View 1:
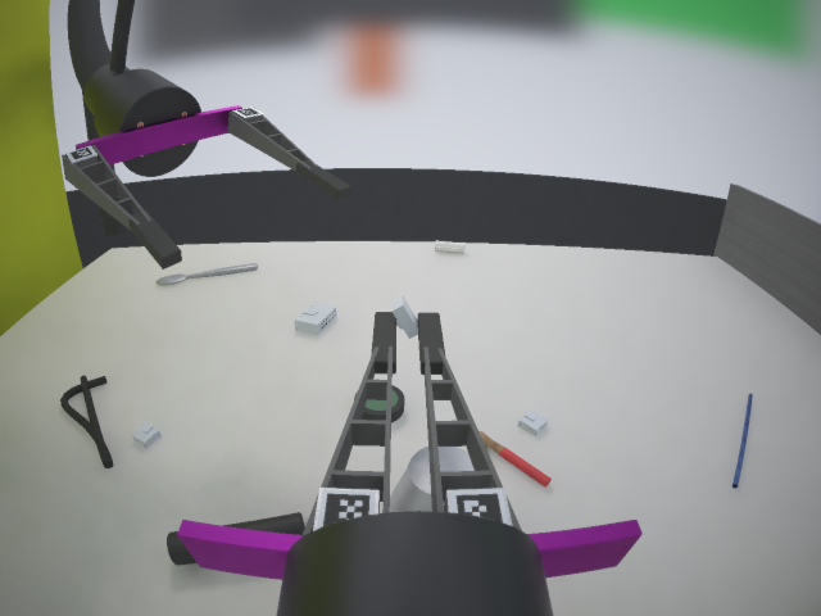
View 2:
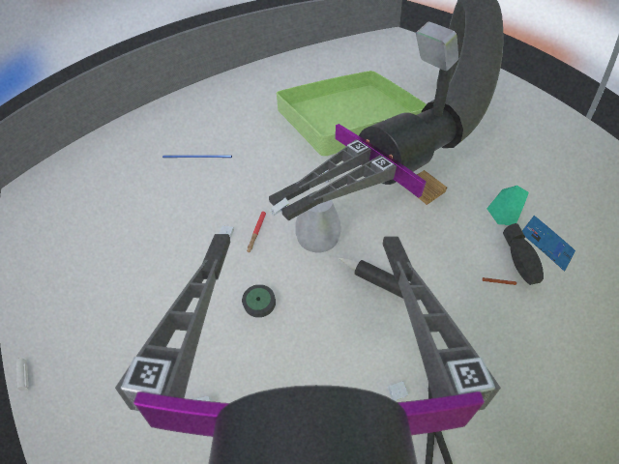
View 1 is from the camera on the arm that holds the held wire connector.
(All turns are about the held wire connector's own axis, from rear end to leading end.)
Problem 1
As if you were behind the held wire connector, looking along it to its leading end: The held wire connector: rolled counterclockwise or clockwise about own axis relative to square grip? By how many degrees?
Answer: counterclockwise, 31°

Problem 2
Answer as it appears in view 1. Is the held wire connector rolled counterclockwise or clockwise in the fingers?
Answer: counterclockwise

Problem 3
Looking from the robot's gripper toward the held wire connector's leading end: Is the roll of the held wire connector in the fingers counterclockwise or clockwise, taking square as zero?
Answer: counterclockwise

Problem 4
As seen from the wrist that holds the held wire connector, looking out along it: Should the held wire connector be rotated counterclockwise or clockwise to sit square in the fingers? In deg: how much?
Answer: clockwise, 31°
